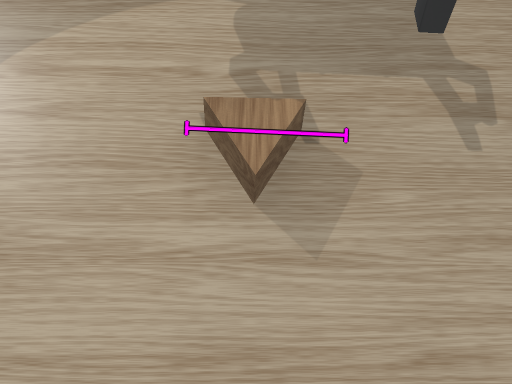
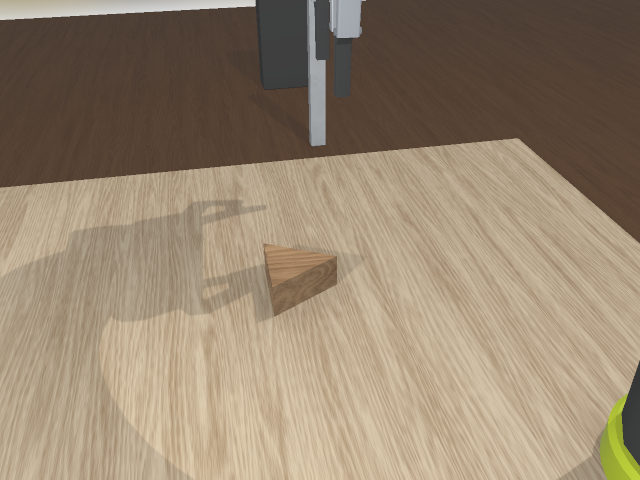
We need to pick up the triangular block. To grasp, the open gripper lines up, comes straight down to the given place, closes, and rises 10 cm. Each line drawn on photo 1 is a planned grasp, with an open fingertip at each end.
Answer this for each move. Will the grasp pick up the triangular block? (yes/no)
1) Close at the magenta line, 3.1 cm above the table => no
